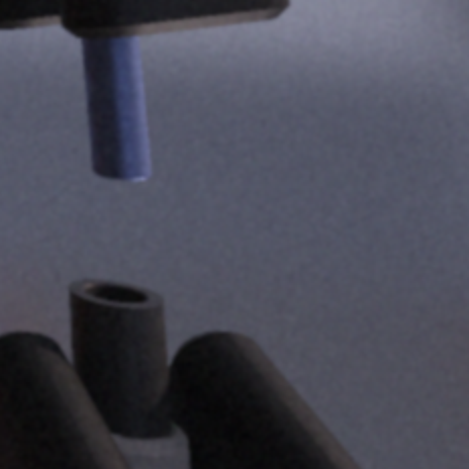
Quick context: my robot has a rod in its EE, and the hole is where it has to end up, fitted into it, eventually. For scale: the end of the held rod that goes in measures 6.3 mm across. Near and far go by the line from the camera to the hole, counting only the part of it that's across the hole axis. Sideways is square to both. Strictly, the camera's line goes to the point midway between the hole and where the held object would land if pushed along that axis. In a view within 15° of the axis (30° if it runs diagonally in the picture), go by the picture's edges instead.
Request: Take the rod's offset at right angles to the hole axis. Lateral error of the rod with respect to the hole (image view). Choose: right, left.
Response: Right

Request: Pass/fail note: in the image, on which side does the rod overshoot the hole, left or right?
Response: Right

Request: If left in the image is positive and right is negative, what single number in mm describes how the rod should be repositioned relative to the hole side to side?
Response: +1.4 mm

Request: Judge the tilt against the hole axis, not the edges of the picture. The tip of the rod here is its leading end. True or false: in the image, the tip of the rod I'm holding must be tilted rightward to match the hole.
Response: False

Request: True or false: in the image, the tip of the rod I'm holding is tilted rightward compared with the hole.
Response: True

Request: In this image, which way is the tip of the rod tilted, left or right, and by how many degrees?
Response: Right, 1.7 degrees
